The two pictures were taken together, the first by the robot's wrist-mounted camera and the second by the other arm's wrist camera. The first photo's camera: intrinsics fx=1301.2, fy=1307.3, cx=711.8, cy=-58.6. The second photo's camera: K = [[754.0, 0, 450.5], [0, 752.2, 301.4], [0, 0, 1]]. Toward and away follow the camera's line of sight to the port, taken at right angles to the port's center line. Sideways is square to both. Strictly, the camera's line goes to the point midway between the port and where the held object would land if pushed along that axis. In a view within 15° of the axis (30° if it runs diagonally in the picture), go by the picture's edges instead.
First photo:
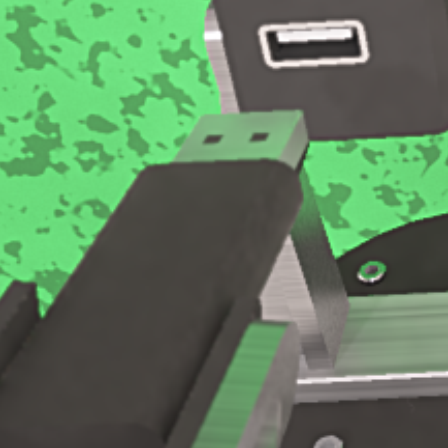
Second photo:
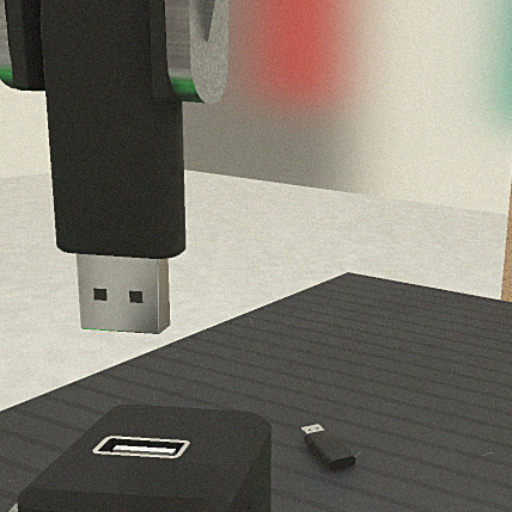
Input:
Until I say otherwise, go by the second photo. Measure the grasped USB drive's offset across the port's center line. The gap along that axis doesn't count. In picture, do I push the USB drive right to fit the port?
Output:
Yes
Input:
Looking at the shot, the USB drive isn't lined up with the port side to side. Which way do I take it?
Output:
Right
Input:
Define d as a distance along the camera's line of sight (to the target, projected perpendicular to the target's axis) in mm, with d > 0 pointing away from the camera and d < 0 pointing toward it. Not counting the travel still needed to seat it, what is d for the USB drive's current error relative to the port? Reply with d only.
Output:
0.6
